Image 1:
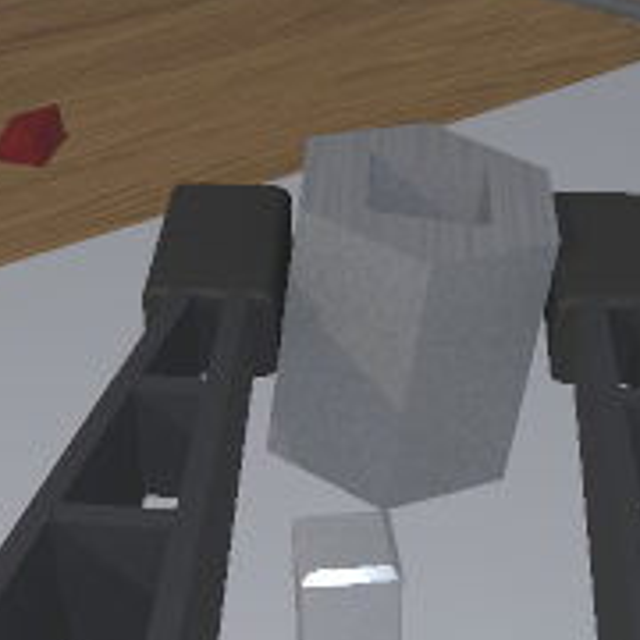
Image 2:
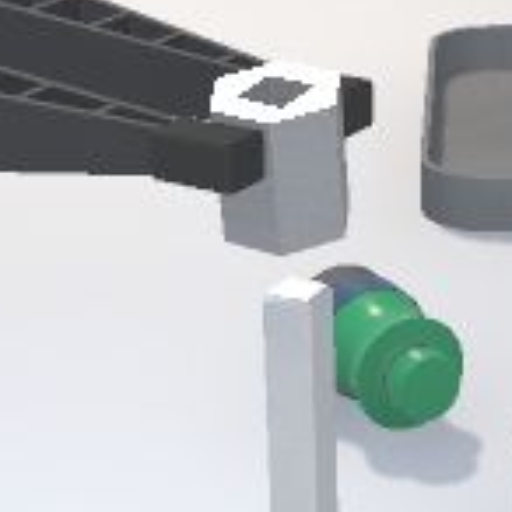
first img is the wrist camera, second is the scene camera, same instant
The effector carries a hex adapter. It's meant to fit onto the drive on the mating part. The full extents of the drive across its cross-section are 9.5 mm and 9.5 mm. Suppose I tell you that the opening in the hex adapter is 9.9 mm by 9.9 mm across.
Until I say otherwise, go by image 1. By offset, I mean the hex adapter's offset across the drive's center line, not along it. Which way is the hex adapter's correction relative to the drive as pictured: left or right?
Left
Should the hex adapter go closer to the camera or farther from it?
Closer
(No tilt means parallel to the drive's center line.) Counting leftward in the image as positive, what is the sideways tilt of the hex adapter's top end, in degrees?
-8°
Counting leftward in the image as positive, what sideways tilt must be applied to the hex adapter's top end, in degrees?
8°
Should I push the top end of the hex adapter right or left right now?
Left
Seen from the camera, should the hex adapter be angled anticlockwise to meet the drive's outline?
Yes
